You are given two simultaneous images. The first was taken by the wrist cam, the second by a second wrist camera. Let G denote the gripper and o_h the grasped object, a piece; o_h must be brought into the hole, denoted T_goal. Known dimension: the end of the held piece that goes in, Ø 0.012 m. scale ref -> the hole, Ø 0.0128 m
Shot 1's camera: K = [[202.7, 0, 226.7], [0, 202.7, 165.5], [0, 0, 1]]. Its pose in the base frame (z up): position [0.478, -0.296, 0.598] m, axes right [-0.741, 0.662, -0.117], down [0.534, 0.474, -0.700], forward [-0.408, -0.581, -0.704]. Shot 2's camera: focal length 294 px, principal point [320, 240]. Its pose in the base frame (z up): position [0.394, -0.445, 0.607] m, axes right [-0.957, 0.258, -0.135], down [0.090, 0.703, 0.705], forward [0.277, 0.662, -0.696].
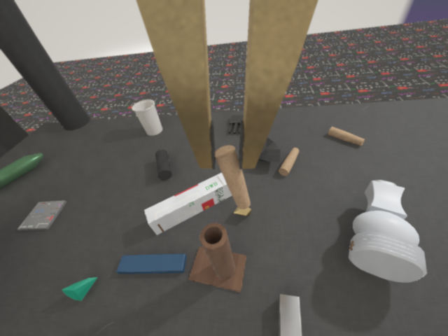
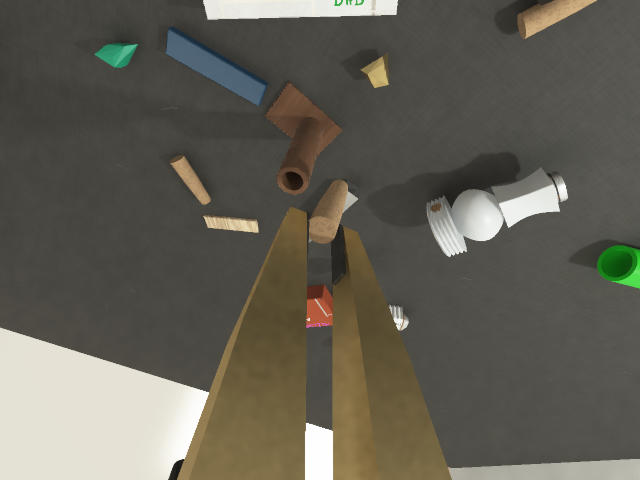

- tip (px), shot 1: [243, 204]
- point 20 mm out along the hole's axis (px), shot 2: [284, 202]
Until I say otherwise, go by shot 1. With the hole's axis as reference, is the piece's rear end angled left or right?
left
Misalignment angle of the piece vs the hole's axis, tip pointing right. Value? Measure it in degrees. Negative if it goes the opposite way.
8
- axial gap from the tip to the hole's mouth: 1.0 cm
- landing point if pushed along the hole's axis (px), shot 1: [244, 211]
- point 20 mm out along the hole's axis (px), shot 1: [207, 220]
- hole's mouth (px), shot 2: [292, 181]
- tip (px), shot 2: [339, 188]
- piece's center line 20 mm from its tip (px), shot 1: [236, 183]
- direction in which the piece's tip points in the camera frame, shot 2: [0.22, -0.52, 0.82]
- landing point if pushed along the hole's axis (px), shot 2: [340, 177]
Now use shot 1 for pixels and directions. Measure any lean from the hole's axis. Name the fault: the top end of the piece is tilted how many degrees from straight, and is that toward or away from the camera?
11 degrees away from the camera
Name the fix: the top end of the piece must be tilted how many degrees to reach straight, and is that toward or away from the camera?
11 degrees toward the camera
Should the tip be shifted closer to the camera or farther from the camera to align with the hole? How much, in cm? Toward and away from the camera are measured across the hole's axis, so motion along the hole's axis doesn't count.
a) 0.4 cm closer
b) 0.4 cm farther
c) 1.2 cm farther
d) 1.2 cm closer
d
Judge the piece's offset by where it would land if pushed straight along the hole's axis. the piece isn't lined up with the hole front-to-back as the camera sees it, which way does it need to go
forward, toward the camera
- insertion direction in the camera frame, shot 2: [0.13, -0.70, 0.70]
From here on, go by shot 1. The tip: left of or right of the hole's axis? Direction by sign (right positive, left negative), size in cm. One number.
2.5
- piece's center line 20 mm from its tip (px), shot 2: [332, 203]
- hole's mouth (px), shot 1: [213, 235]
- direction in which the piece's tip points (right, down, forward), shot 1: [0.29, 0.78, 0.56]
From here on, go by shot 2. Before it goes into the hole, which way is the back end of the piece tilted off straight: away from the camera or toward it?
The back end is tilted 11° toward the camera.
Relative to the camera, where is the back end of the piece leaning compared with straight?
Toward the camera
